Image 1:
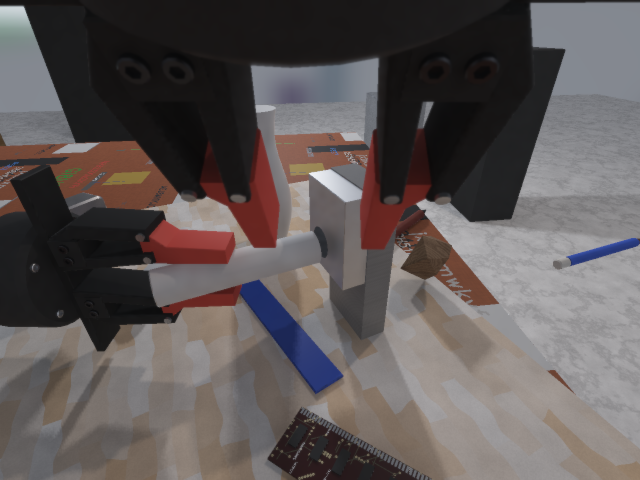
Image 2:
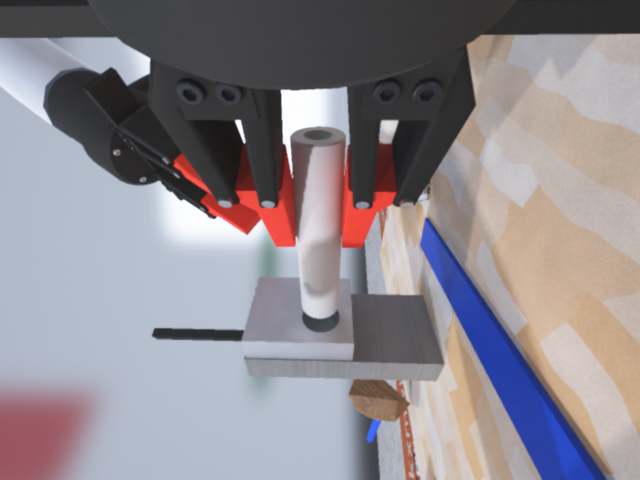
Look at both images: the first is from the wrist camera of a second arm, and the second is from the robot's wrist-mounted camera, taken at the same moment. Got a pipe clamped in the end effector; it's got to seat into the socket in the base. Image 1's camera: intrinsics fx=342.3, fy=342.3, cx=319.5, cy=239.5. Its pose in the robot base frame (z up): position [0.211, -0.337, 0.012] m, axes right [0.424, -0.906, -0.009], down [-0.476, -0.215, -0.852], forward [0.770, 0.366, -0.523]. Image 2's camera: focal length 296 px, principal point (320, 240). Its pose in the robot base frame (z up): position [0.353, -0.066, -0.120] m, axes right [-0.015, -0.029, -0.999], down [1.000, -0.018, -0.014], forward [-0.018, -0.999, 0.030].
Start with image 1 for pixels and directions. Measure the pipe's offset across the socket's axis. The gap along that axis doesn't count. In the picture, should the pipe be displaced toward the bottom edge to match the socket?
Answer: No
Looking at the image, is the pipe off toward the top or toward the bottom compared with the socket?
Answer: It's off toward the bottom of the image.
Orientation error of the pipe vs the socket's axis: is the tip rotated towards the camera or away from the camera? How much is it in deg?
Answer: 0 degrees
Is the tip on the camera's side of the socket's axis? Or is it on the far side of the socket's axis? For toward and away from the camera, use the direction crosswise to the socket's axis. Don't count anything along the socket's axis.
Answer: camera's side
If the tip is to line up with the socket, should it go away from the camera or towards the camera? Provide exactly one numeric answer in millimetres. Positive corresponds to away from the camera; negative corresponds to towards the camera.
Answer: +4
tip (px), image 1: (314, 247)
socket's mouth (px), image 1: (320, 242)
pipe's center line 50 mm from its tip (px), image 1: (243, 265)
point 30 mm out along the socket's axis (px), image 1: (280, 252)
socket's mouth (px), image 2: (320, 316)
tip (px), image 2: (320, 303)
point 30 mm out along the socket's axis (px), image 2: (320, 282)
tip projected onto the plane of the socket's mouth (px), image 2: (320, 310)
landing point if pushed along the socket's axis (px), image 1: (323, 244)
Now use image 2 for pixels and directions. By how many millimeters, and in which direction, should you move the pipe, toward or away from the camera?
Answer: 5 mm toward the camera
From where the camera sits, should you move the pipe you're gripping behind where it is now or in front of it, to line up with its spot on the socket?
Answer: In front
